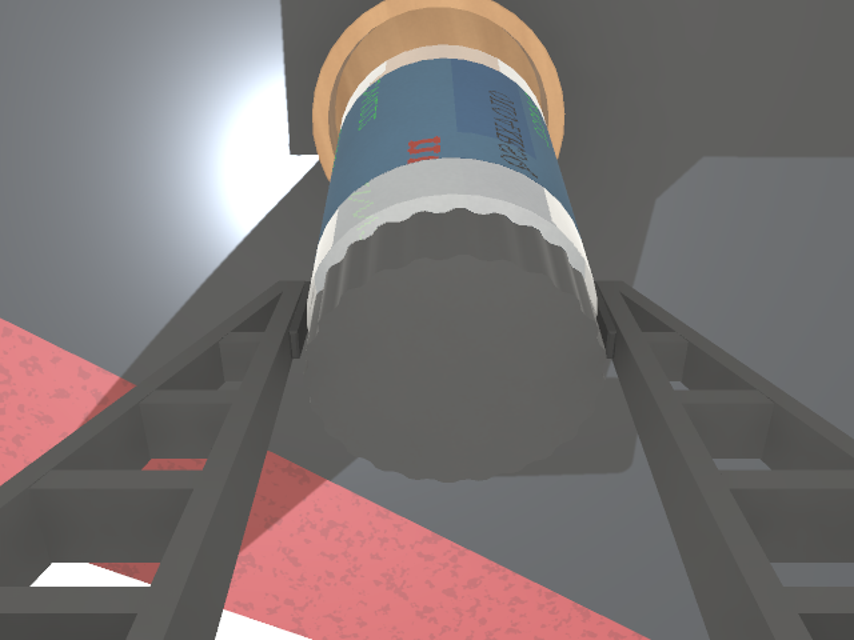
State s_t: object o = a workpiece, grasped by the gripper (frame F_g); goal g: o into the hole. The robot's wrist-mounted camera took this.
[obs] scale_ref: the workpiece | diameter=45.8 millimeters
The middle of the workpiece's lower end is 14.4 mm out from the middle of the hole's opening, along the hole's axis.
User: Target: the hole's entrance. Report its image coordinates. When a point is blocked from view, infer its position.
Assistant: (438, 124)
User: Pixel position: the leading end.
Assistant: (442, 144)
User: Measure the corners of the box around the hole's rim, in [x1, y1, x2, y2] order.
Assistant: [328, 8, 548, 229]
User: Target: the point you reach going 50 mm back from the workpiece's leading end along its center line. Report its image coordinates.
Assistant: (449, 268)
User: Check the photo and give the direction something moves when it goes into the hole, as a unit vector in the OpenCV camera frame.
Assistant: [0.01, -0.38, 0.92]
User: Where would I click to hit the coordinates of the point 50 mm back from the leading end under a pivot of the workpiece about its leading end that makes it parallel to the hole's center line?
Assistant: (444, 199)
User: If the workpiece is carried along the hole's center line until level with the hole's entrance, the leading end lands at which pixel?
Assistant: (442, 133)
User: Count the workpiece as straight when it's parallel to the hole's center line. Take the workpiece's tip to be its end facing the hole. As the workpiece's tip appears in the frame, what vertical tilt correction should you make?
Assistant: Tip tilted down
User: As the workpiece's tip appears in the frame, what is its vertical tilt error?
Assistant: Tip tilted up
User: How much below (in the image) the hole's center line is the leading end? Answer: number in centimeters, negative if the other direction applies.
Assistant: +0.20
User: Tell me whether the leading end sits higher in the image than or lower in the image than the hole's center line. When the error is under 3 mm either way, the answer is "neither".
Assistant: neither
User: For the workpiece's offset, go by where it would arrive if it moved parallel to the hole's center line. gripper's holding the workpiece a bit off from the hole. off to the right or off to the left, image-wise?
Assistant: to the right
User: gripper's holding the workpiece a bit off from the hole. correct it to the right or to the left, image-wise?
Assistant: to the left
